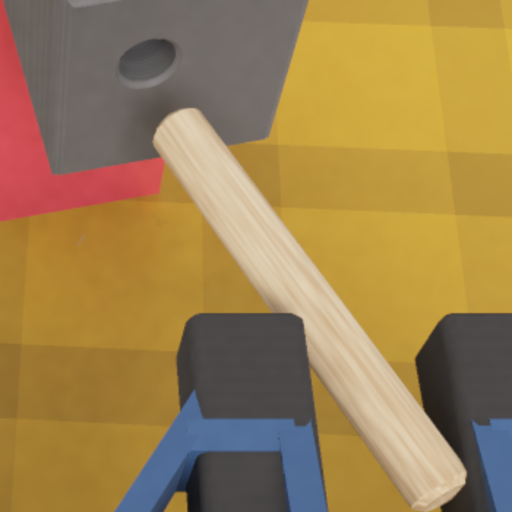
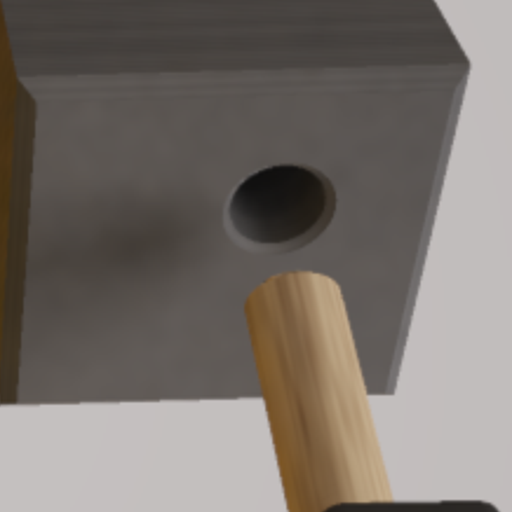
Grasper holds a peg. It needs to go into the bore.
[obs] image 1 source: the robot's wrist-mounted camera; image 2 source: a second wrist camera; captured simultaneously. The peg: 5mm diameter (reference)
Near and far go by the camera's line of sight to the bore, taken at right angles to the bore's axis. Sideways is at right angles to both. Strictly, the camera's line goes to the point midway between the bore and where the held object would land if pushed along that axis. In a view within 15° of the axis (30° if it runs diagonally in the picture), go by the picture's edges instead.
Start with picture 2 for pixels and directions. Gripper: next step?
Tilt the peg's back end 5 deg to the right and 14 deg toward the viewer, pivoting on its tip. Move the peg 1.0 mm to the right. Then slide it straight in.
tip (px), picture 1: x=173, y=124
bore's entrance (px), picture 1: x=148, y=64
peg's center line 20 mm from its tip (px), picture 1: x=295, y=291
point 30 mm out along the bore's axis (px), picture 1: x=244, y=340
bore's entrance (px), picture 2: x=279, y=209
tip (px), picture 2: x=290, y=292
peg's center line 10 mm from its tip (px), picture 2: x=326, y=449
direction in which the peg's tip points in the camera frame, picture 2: [-0.03, -0.81, 0.59]
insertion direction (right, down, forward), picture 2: [-0.02, -0.63, 0.77]
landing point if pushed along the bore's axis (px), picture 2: x=263, y=219
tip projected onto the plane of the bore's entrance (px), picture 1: x=154, y=69
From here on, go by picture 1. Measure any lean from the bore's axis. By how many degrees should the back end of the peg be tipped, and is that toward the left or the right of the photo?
14°, toward the left.
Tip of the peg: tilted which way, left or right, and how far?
14° to the left
